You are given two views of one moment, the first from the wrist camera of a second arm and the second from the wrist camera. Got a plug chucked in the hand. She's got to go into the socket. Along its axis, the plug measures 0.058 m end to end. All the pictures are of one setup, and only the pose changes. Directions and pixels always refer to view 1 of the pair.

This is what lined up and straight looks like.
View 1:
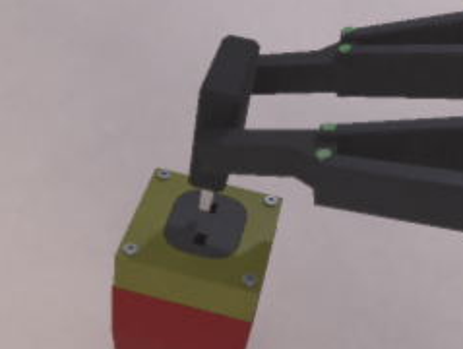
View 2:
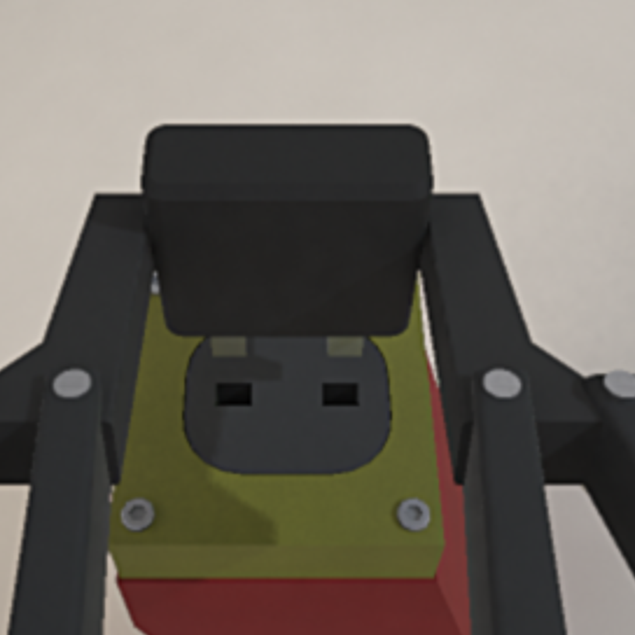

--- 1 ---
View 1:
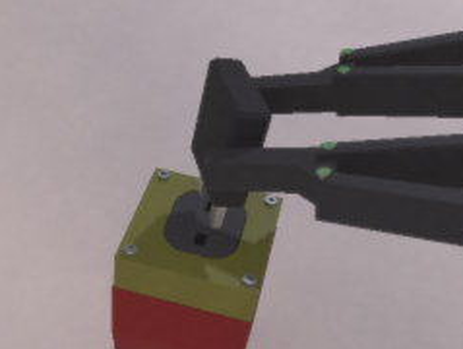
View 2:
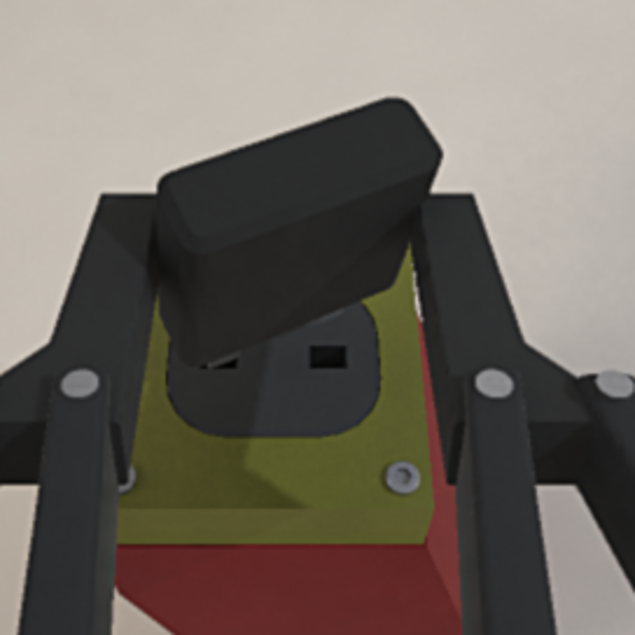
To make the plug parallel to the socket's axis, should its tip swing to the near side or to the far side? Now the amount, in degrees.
far side, 4.9°
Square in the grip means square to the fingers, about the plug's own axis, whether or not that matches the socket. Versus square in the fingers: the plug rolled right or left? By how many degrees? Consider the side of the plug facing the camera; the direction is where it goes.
right, 26.2°
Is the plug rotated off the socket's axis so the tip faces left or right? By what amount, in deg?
left, 4.4°
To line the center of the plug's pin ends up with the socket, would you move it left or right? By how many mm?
0 mm
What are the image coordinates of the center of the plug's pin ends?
(208, 207)
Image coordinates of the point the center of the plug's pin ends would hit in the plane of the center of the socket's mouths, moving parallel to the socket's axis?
(205, 223)

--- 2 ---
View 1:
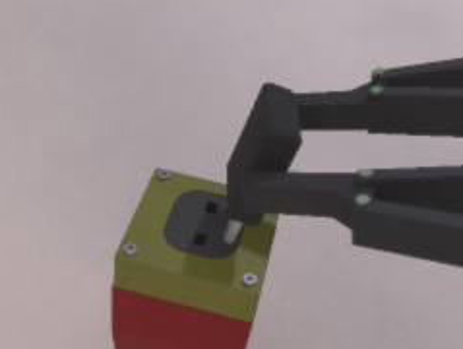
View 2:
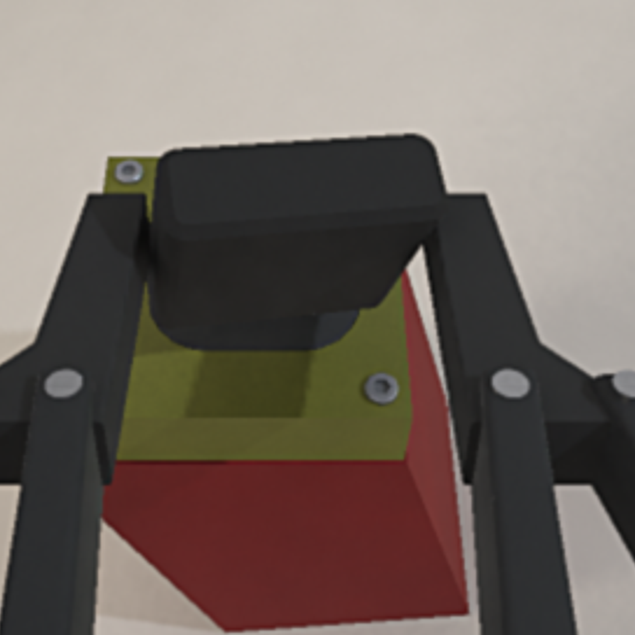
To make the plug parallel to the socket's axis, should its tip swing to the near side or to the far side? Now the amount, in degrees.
far side, 8.2°
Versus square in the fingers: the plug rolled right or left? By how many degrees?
right, 9.1°
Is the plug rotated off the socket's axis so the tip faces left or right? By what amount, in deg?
left, 12.5°
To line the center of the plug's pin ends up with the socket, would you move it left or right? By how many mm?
left, 10 mm
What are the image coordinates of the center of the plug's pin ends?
(227, 223)
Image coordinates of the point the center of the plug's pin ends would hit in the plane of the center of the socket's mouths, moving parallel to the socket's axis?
(226, 228)
